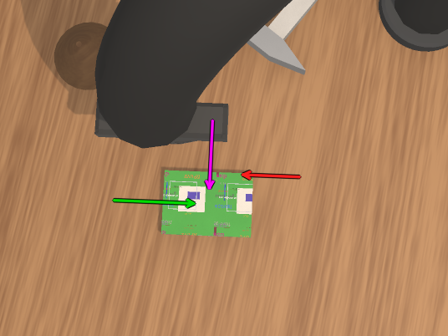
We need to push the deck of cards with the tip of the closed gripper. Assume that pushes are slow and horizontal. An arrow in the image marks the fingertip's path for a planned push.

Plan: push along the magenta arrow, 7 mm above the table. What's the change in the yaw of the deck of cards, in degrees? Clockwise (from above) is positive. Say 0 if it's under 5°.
0
